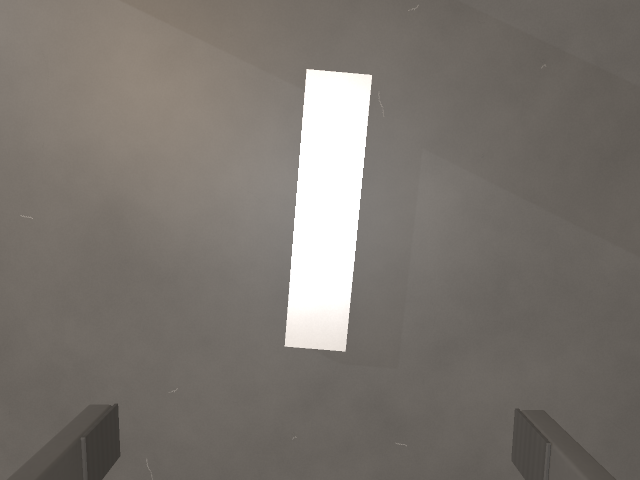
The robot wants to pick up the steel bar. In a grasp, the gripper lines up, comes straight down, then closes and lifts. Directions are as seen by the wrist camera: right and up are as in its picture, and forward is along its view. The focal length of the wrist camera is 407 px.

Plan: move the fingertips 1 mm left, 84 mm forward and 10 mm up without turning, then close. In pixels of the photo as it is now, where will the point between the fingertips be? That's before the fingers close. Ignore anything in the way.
(315, 325)

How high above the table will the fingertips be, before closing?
16 mm

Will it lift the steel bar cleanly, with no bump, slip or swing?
No.

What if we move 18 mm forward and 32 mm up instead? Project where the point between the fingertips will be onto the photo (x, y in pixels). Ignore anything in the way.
(316, 300)

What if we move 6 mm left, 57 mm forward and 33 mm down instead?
(301, 446)

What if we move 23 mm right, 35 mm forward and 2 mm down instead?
(383, 390)

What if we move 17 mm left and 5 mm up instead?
(253, 412)

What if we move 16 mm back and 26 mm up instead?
(315, 348)

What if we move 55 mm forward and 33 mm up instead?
(317, 282)
